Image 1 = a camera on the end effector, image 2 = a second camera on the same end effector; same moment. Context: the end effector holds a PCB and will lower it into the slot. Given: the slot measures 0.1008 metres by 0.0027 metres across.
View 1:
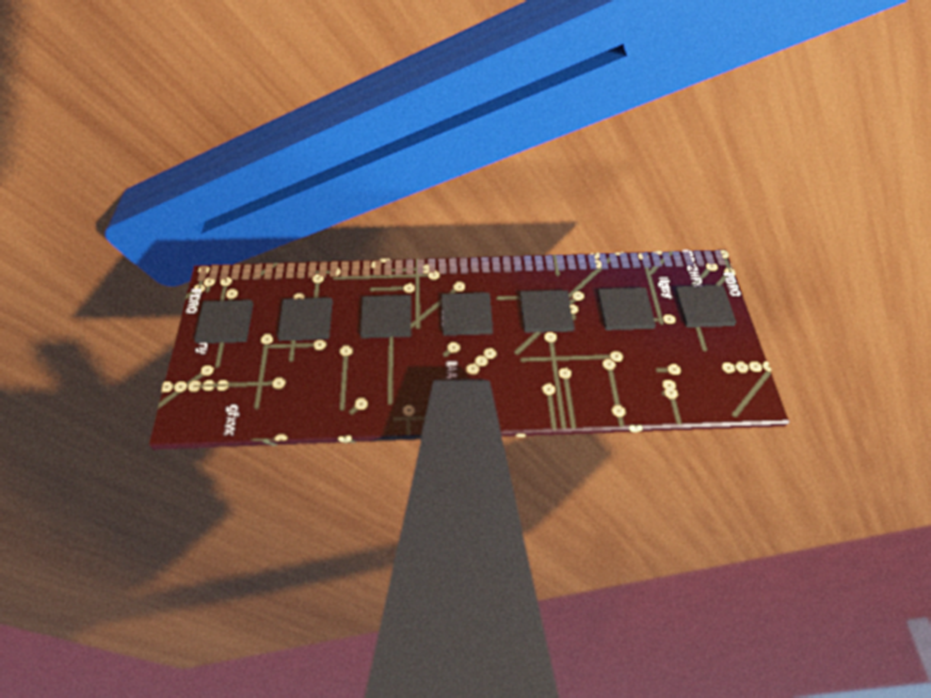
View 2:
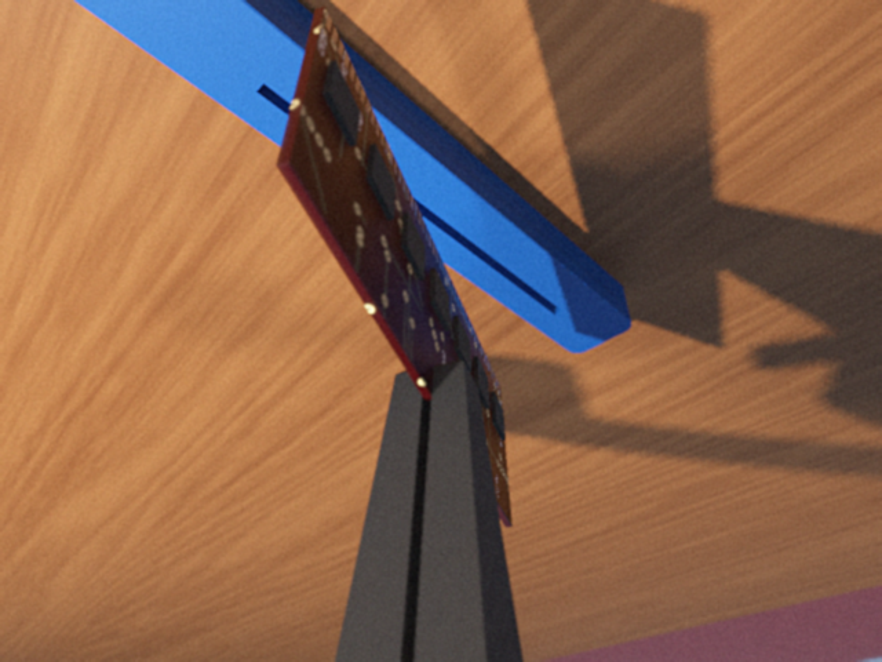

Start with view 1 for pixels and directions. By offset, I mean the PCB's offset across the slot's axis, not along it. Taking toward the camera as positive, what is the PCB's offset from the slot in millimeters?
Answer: -3.5 mm
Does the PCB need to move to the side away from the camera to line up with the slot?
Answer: No
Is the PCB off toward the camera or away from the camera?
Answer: away from the camera
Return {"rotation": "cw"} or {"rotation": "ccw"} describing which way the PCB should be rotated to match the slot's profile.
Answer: {"rotation": "ccw"}
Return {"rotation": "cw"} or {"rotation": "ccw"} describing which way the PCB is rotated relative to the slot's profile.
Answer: {"rotation": "cw"}
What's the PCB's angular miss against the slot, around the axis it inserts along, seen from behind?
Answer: 26 degrees clockwise
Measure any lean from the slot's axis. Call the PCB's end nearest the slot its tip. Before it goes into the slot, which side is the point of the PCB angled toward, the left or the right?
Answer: It's angled toward the left.
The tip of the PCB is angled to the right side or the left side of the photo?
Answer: It is angled to the left side.
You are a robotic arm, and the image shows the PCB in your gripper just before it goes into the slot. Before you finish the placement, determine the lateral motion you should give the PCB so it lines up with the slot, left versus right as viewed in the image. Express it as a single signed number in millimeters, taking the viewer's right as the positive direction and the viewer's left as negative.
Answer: -16.4 mm
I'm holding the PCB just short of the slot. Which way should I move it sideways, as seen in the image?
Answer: Left.
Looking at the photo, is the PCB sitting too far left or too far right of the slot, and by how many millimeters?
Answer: Too far right, 16.4 mm
